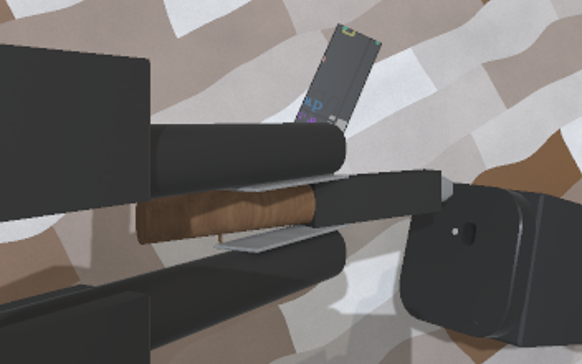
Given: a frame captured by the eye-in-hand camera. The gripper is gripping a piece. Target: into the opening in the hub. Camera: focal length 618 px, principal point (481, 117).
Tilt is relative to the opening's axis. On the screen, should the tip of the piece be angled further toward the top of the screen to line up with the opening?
No
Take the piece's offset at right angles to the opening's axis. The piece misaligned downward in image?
No
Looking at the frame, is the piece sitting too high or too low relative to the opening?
Too high
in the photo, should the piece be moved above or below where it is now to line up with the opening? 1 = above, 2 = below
2
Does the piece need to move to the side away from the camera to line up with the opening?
No
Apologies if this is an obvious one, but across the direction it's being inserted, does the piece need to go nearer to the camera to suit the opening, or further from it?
nearer
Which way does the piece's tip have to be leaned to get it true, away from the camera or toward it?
Away
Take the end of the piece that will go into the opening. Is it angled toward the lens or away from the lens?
Toward the lens
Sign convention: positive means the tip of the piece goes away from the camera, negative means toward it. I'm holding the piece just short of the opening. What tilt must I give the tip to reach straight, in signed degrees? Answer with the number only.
6
